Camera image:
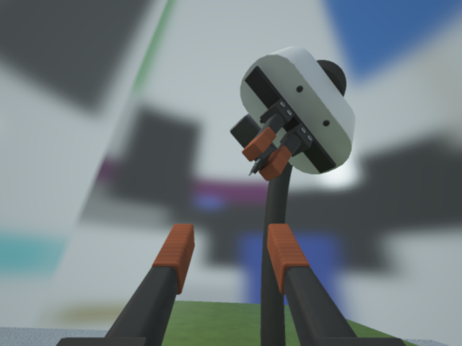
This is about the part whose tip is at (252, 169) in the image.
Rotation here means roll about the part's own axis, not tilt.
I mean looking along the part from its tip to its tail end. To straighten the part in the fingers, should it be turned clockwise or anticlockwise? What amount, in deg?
Clockwise, 22.9 degrees
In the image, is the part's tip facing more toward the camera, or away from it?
Toward
